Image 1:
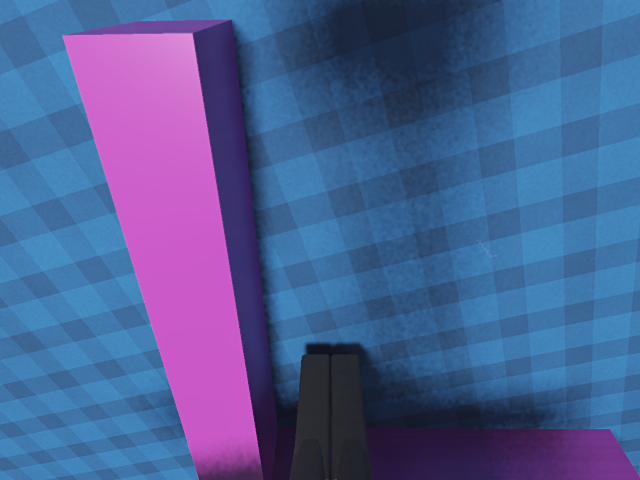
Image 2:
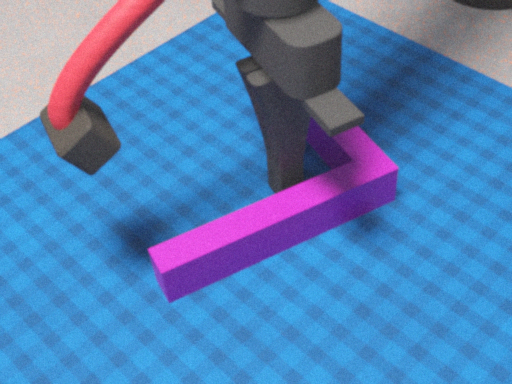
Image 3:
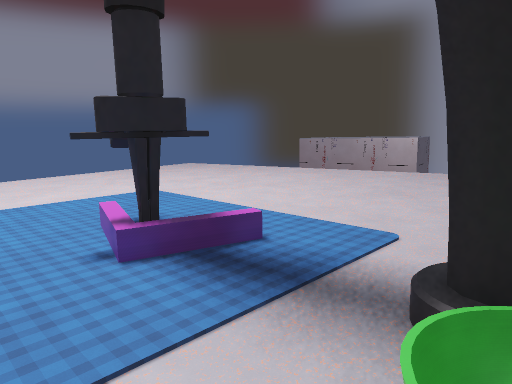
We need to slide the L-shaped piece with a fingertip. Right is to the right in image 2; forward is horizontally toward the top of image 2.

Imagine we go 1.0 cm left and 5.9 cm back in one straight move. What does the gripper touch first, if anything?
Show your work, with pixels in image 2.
Path of the gripper's tip: (286, 188) to (270, 267)
Height above the table: 0.6 cm to 0.6 cm
After 1.3 cm, a finger hits the L-shaped piece at (299, 184).
Answer: The L-shaped piece
